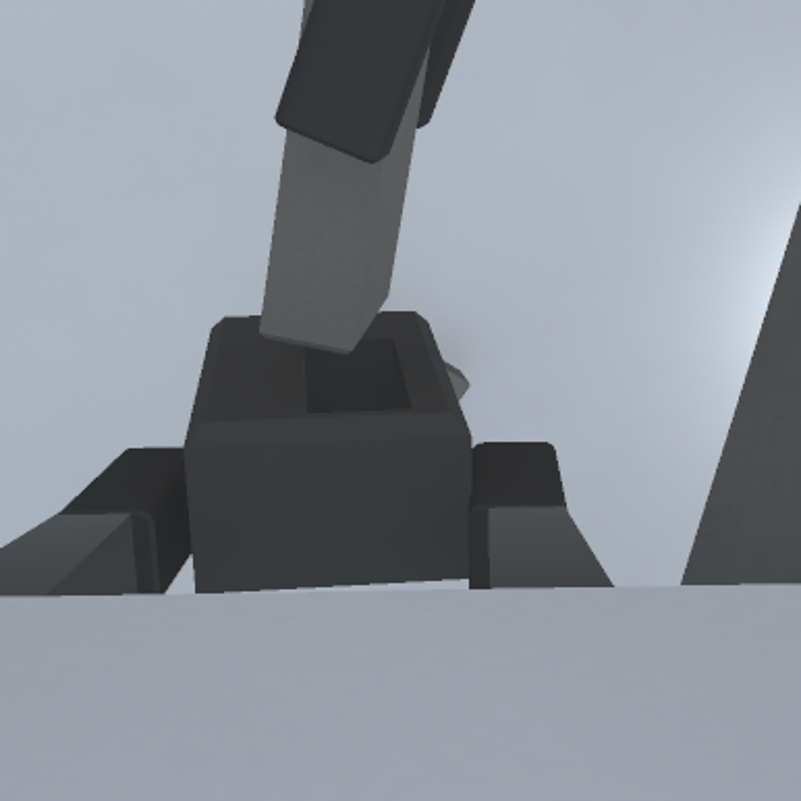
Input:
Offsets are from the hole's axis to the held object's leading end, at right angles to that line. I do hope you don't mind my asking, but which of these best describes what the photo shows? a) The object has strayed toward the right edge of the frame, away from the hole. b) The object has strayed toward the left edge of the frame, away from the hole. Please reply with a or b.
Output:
b

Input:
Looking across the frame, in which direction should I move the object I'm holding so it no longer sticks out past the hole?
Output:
To the right.

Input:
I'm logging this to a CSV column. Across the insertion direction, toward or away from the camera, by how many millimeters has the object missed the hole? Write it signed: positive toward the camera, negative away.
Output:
-4

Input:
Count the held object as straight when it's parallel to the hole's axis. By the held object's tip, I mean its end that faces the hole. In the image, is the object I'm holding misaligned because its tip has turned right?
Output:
No
